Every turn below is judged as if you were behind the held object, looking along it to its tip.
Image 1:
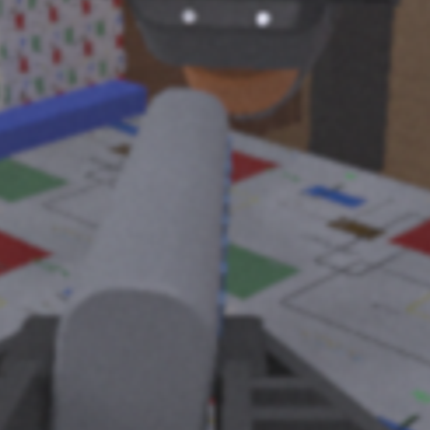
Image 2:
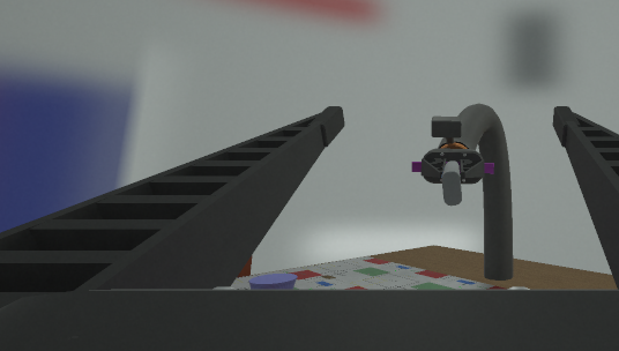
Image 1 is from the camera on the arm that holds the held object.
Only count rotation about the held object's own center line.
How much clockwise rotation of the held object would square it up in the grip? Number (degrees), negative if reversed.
-7
